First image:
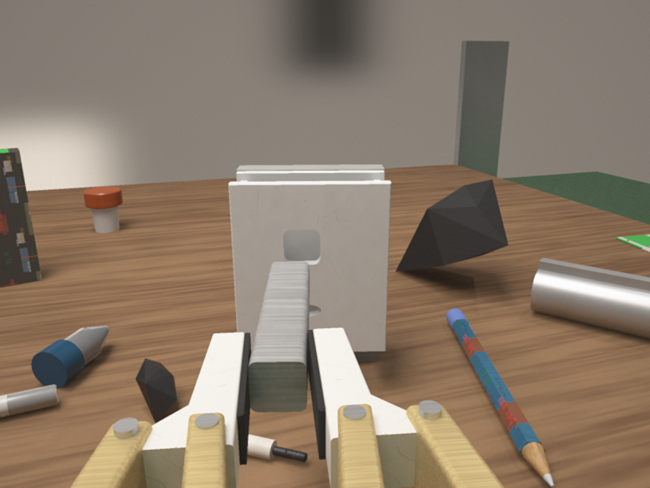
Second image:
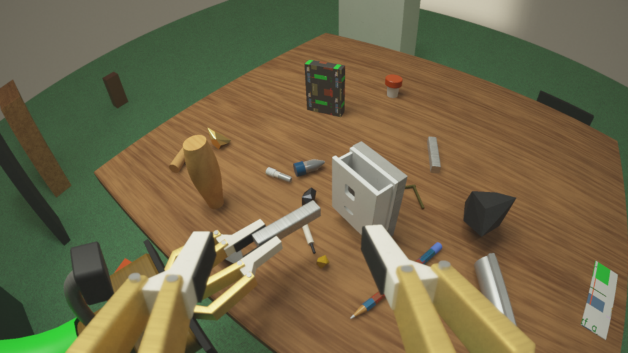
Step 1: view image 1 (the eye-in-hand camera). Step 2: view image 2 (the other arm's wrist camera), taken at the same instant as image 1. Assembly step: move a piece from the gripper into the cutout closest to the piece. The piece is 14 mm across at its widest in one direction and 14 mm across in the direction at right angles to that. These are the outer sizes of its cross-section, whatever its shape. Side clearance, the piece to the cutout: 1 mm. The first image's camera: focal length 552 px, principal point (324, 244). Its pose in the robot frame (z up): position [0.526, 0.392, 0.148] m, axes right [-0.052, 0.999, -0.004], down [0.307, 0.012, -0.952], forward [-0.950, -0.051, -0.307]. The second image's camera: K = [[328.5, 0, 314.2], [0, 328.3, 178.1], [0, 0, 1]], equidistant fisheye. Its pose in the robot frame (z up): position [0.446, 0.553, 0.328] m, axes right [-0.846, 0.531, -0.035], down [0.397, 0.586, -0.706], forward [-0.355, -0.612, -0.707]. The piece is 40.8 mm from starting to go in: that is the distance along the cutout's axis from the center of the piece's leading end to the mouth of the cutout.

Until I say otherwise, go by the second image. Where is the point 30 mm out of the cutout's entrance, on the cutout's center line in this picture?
(327, 205)
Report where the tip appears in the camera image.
(316, 208)
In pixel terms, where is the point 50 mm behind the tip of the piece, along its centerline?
(274, 232)
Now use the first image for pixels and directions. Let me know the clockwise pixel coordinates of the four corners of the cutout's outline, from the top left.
(283, 229), (320, 229), (320, 264), (284, 264)
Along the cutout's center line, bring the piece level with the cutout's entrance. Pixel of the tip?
(294, 245)
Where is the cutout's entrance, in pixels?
(301, 247)
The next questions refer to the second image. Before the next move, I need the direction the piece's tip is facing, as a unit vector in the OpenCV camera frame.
[0.81, -0.44, 0.40]
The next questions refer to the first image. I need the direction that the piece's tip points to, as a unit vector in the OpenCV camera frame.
[-0.02, -0.31, 0.95]
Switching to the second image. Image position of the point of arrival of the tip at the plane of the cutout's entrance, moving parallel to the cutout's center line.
(347, 190)
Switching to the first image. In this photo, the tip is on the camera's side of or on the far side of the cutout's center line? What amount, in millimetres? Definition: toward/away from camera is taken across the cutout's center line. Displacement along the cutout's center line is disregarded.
Camera's side, 0.7 mm
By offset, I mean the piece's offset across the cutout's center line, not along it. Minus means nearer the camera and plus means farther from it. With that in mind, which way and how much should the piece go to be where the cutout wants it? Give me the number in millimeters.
+0.7 mm
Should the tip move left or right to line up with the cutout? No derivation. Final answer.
Right
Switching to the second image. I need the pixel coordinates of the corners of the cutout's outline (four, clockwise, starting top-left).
(345, 182), (355, 191), (354, 201), (344, 193)
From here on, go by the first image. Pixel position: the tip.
(290, 279)
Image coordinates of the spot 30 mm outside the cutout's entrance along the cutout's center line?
(300, 271)
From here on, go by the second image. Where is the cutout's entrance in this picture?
(349, 192)
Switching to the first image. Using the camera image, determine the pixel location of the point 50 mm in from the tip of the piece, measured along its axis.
(282, 346)
